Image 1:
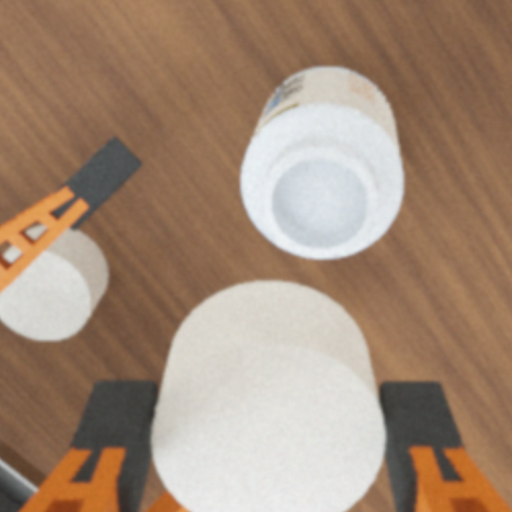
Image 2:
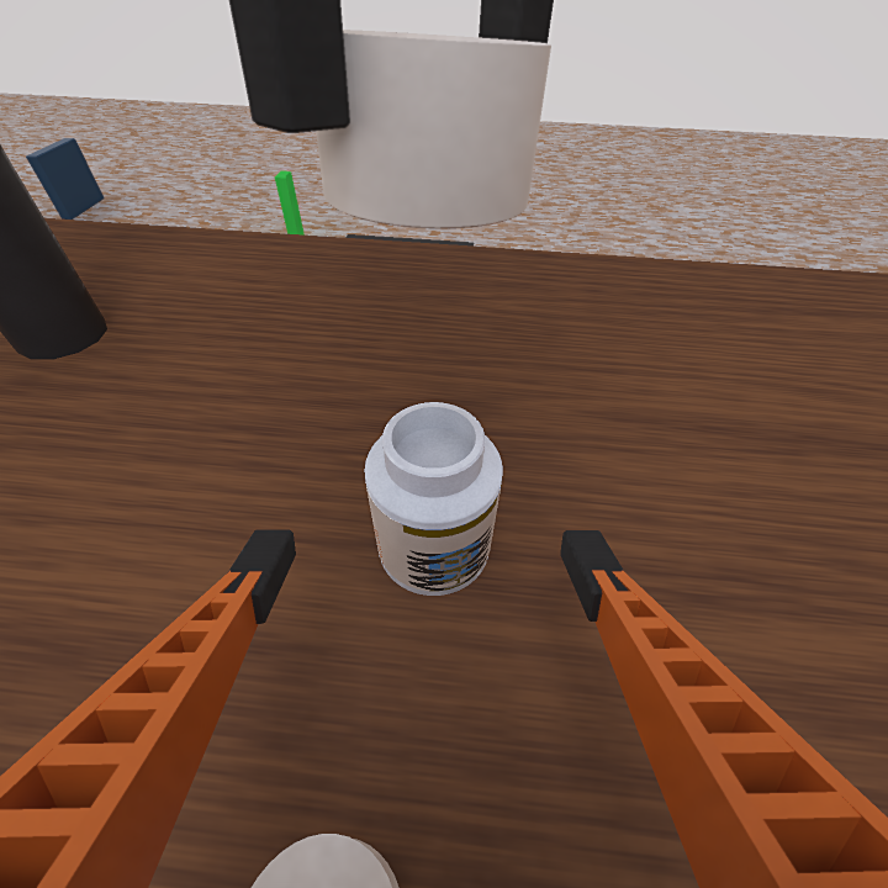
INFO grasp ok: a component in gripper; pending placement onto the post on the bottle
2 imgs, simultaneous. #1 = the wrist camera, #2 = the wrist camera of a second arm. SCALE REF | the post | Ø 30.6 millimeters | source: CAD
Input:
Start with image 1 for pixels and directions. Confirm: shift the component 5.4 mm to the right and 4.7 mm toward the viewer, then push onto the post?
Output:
No. Swing the component's back end 5.2 degrees to the left and 3.4 degrees away from the viewer, pivoting on its leading end. Then make that move, and slide it straight on.
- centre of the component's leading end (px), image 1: (269, 370)
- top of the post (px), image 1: (319, 205)
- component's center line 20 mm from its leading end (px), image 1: (269, 440)
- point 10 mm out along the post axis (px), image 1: (317, 220)
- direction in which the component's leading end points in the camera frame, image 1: [-0.03, -0.39, 0.92]
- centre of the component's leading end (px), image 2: (427, 196)
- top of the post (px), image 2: (433, 435)
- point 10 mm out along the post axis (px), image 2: (433, 411)
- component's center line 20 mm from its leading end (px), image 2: (429, 45)
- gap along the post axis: 68.7 mm
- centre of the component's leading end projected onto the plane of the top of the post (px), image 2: (430, 453)
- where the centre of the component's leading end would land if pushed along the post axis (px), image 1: (296, 218)
